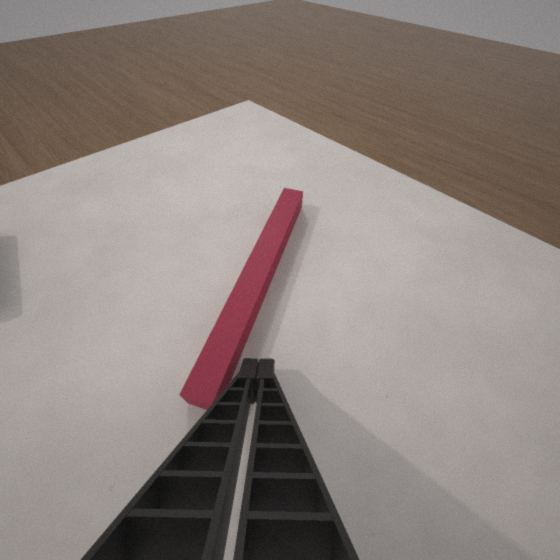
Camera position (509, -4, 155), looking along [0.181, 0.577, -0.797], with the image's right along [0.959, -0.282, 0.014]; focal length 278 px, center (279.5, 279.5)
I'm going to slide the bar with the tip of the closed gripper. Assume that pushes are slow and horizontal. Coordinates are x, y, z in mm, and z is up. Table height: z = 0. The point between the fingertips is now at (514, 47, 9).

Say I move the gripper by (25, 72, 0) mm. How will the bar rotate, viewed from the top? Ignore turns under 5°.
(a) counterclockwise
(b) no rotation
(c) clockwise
b

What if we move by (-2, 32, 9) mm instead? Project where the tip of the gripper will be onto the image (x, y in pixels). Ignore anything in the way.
(241, 312)

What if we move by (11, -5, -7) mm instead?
(280, 377)

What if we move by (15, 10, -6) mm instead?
(280, 350)
